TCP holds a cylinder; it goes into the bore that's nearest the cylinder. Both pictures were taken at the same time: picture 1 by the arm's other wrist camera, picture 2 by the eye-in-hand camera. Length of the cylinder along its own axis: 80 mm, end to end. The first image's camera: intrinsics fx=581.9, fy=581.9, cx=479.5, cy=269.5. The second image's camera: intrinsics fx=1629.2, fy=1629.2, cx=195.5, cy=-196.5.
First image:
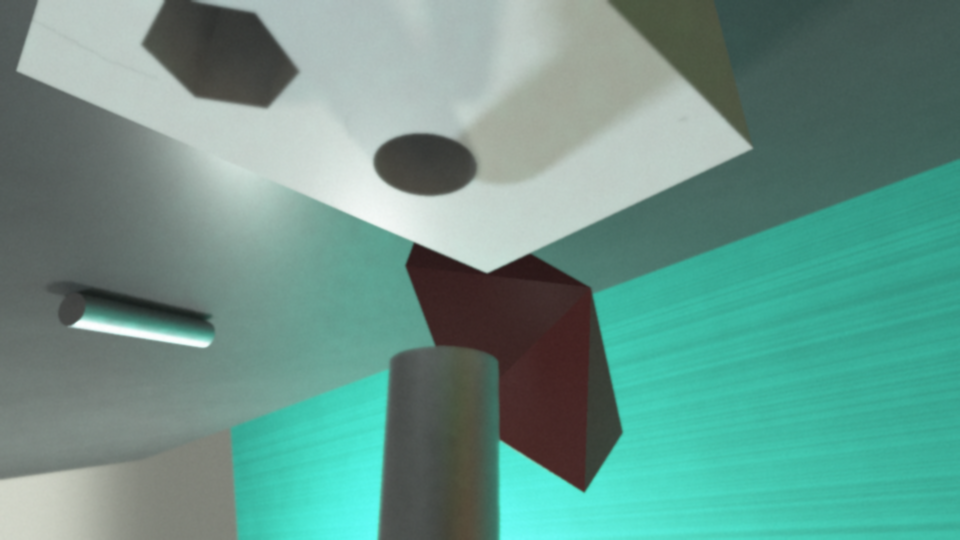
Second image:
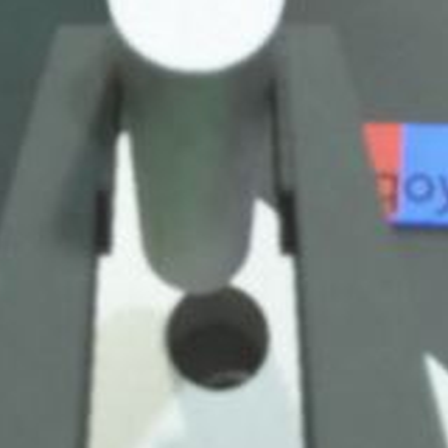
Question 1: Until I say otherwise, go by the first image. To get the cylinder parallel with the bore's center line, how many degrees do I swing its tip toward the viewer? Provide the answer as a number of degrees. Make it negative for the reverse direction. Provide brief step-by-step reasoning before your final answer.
Tip at (444, 364)
20 mm back along its center line: (439, 532)
If it were straight, that would be at (439, 532)
The difference has a component of 0.0 px toward the viewer
At about 0.49 px/mm, that's 0.0 / 0.49 = 0.0 mm
Its rear end leans asin(0.0 / 20) = 0° that way
=> 0

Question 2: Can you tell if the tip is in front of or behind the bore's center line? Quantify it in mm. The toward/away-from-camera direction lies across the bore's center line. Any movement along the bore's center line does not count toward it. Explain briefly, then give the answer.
Tip at (444, 364), bore at (425, 167)
Gap along the axis ≈ 26.5 mm
Pushed straight in, it lands at (449, 194)
Its miss has a component of 26.6 px away from the viewer
Scale that way ≈ 4.03 px/mm
Offset = 26.6 / 4.03 = 6.6 mm
=> behind, 6.6 mm

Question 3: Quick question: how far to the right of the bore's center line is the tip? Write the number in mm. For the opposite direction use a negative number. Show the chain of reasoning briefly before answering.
Tip at (444, 364), bore at (425, 167)
Gap along the axis ≈ 26.5 mm
Pushed straight in, it lands at (449, 194)
Its miss has a component of 24.8 px to the right
Scale that way ≈ 6.89 px/mm
Offset = 24.8 / 6.89 = 3.6 mm
=> 3.6
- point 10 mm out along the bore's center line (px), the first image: (422, 228)
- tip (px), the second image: (196, 236)
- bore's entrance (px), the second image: (217, 336)
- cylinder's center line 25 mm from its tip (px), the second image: (196, 179)
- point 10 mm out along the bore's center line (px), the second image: (218, 320)
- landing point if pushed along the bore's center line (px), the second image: (196, 284)

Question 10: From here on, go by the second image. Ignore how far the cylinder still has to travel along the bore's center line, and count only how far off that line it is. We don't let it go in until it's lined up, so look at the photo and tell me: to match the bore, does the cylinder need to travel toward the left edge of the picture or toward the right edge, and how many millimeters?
Toward the right edge, 3.0 mm

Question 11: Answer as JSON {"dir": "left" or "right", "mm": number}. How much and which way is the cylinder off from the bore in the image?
{"dir": "left", "mm": 3.0}
